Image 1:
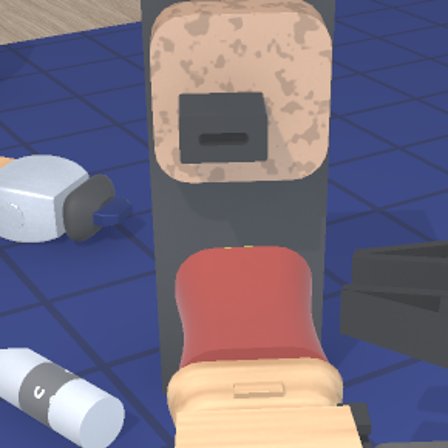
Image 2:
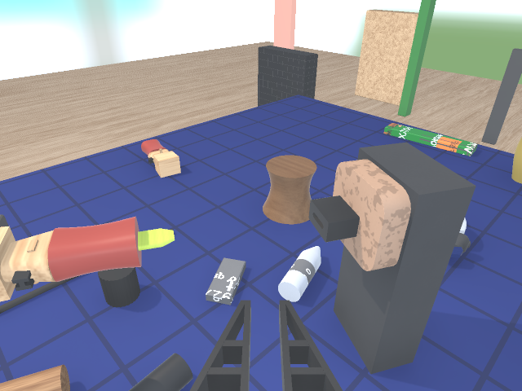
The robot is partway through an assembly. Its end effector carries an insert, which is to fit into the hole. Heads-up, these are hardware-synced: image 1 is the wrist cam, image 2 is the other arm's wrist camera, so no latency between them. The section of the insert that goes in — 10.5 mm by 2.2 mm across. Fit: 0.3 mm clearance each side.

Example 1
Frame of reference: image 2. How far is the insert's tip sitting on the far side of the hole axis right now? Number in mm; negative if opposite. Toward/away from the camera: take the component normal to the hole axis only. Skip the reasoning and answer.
-3

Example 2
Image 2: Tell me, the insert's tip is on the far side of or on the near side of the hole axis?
near side

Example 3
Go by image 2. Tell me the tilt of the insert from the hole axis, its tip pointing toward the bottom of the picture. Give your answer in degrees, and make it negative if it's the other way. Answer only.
0

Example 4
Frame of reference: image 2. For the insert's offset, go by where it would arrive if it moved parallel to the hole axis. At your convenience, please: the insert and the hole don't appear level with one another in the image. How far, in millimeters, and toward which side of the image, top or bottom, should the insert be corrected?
Toward the bottom, 4 mm

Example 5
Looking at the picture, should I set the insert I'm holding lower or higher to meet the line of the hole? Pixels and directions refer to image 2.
lower
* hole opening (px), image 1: (223, 139)
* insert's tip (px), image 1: (239, 250)
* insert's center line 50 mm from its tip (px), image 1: (259, 433)
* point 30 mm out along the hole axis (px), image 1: (229, 197)
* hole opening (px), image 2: (317, 220)
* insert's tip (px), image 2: (174, 235)
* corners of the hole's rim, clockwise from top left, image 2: (313, 211), (323, 224), (322, 230), (312, 216)
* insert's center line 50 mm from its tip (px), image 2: (30, 258)
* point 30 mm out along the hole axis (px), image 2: (251, 231)
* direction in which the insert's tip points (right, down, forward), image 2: [0.96, -0.14, 0.24]
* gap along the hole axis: 61 mm
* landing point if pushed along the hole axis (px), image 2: (319, 211)
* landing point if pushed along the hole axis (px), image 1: (224, 118)
